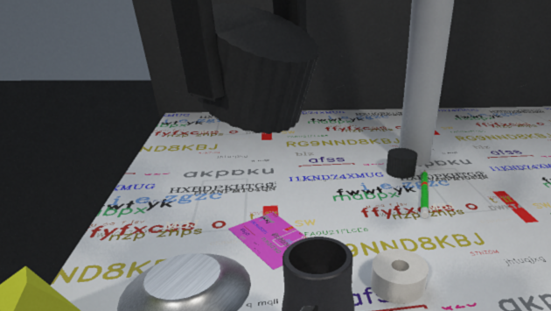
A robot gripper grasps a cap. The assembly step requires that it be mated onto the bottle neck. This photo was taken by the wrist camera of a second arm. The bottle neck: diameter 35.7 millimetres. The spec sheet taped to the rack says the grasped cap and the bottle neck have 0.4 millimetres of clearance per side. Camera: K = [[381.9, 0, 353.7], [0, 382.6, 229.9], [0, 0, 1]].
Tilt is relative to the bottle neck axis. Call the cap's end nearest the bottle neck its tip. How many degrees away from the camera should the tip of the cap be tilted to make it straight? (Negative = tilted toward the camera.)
-15°

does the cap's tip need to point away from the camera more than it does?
no

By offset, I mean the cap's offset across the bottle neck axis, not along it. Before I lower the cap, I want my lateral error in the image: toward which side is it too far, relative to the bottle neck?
The left.

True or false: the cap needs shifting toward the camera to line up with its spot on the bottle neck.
True

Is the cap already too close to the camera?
No

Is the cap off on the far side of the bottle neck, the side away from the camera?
Yes

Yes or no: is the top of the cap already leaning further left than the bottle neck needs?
no
